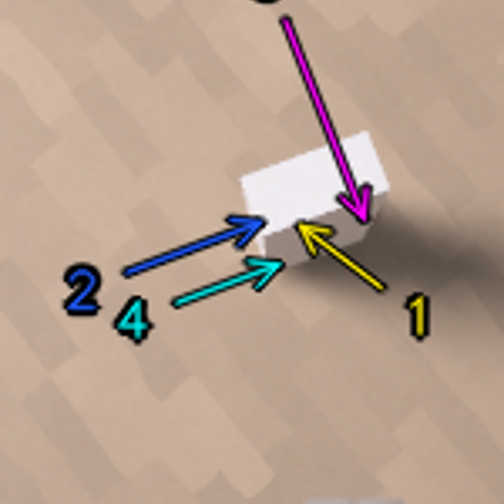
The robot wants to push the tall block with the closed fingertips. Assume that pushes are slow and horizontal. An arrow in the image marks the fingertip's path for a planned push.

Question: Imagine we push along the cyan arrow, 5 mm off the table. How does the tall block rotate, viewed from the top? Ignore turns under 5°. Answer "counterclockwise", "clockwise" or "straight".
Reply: counterclockwise
